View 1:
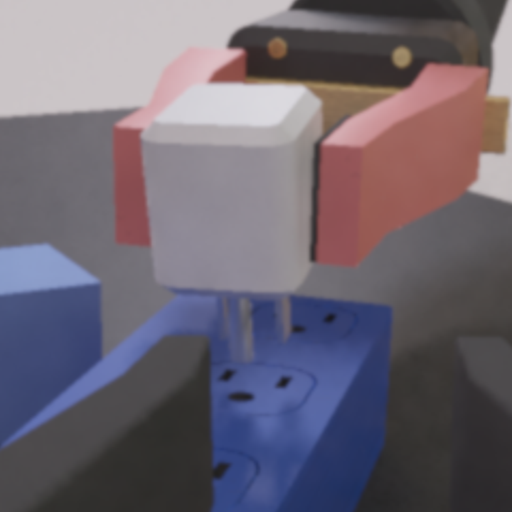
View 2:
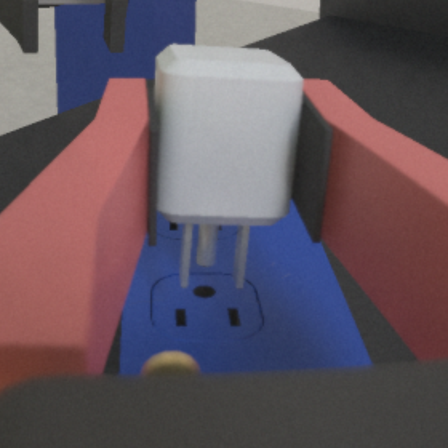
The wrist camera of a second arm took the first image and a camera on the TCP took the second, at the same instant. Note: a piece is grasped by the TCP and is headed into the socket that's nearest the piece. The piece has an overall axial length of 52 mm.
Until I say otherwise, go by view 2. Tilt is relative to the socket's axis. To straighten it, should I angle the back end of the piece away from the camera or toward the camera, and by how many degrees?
Toward the camera, 8 degrees
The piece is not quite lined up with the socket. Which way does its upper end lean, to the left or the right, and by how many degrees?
To the right, 2°
